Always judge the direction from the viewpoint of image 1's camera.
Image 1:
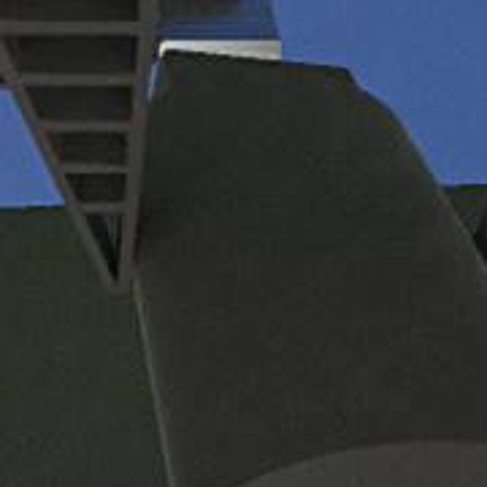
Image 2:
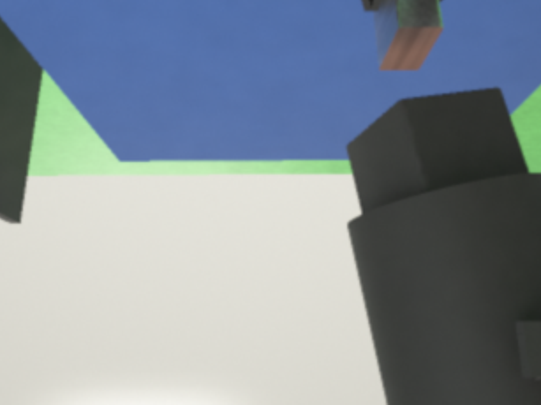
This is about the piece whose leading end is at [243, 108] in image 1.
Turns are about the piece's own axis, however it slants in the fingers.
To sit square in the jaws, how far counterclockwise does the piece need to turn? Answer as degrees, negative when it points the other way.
8

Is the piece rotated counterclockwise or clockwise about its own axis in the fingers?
clockwise
